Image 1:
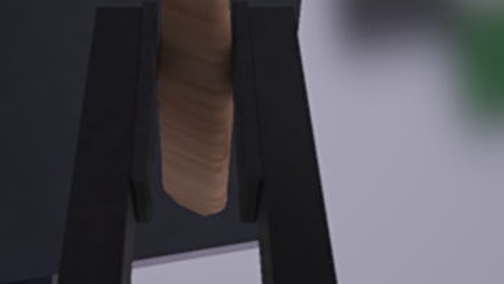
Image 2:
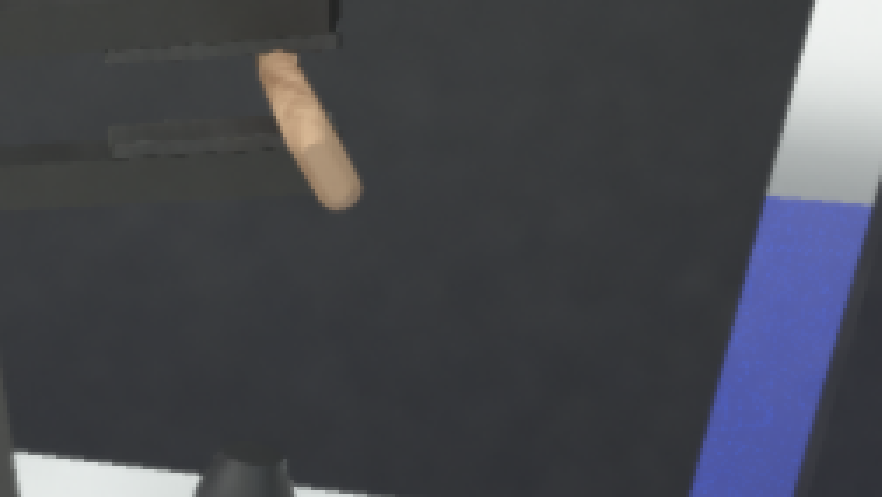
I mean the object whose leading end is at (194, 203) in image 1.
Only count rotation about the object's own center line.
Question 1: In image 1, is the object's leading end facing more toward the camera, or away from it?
Away

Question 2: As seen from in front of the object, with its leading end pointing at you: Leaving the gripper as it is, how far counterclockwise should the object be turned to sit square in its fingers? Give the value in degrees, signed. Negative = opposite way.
-27.3

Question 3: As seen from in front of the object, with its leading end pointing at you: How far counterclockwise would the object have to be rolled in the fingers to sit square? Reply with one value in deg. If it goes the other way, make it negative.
-27.3

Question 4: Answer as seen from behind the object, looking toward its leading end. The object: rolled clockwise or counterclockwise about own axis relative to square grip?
Clockwise
